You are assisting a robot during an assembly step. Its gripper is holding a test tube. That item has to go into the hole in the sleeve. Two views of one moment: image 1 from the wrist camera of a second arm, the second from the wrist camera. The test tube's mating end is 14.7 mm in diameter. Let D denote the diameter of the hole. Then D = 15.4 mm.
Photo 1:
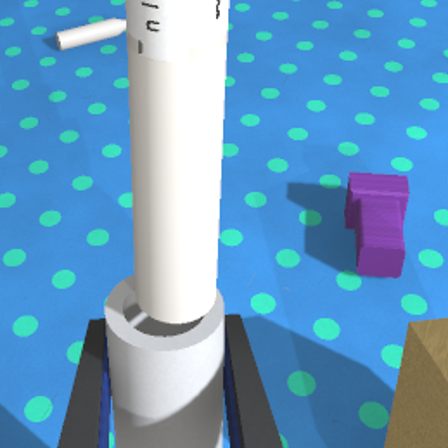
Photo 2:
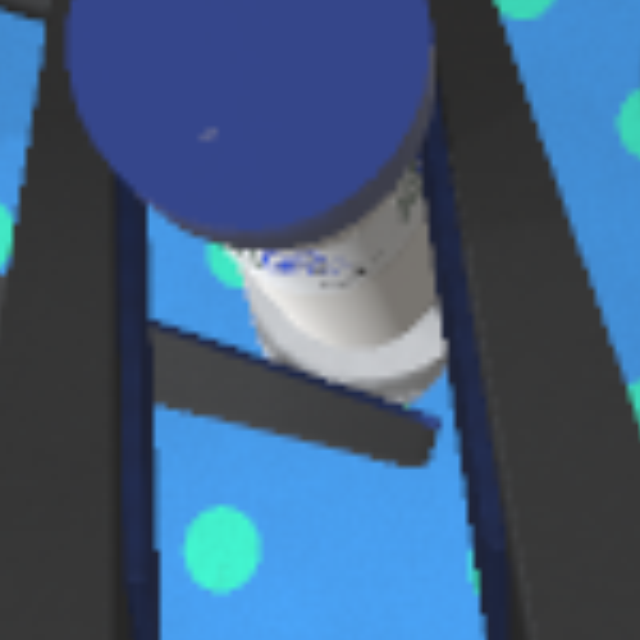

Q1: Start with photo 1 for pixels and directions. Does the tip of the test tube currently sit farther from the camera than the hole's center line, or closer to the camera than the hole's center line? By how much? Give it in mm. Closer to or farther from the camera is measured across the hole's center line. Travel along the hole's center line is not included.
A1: Closer, 0.6 mm
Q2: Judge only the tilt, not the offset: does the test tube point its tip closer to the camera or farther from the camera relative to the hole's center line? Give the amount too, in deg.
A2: Farther, 3°
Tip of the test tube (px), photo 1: [175, 296]
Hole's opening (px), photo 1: [164, 306]
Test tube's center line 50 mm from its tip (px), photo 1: [176, 50]
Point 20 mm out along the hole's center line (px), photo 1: [161, 217]
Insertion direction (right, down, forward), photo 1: [0.03, 0.89, 0.46]
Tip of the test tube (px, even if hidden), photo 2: [355, 254]
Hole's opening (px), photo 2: [368, 234]
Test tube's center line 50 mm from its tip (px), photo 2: [317, 178]
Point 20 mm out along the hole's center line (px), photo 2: [373, 206]
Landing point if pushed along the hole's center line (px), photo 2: [354, 257]
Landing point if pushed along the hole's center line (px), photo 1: [175, 308]
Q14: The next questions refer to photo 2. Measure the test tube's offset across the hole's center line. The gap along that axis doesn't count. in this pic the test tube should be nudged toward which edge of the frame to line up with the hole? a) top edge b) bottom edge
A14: a
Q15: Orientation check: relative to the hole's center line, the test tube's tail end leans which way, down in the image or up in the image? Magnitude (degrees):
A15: 0°
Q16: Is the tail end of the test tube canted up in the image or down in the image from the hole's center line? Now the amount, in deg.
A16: 0°
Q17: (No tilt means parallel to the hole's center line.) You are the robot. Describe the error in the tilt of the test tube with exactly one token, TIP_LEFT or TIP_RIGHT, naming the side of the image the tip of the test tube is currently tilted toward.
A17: TIP_RIGHT
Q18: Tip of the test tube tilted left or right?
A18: Right
